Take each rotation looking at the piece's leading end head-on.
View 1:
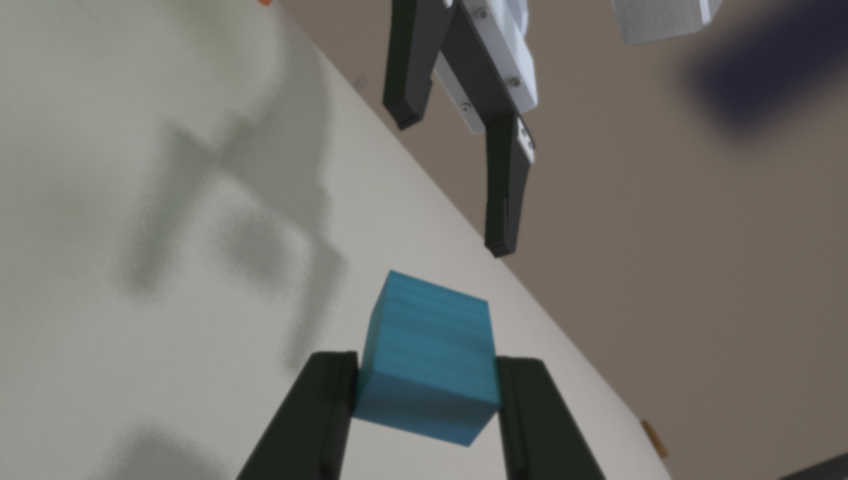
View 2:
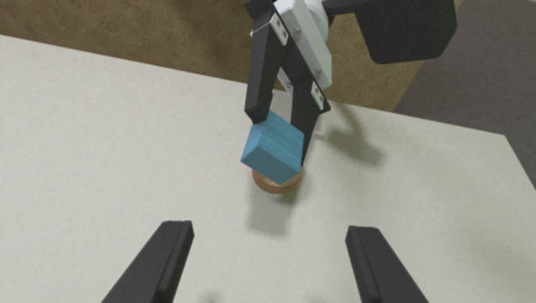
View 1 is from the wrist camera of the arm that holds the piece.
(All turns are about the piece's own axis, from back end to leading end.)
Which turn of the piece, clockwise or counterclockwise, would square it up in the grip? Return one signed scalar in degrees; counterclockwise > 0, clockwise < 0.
-20.2
